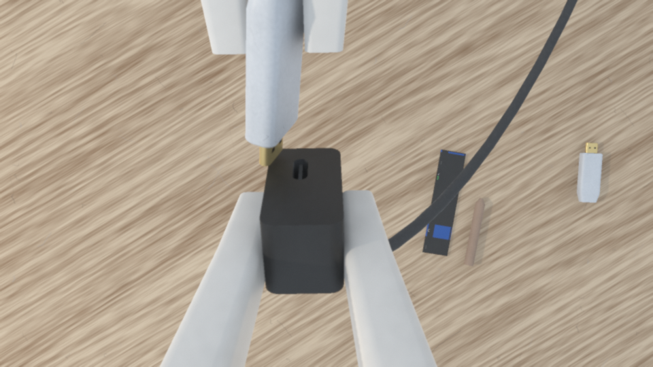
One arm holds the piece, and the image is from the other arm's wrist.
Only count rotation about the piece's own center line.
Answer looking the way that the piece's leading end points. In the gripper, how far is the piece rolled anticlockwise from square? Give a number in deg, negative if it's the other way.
-22

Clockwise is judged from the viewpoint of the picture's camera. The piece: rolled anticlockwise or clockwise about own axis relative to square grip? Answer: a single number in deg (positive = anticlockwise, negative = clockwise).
-22

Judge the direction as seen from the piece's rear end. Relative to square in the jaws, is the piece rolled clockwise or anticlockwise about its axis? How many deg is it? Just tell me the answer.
22° clockwise
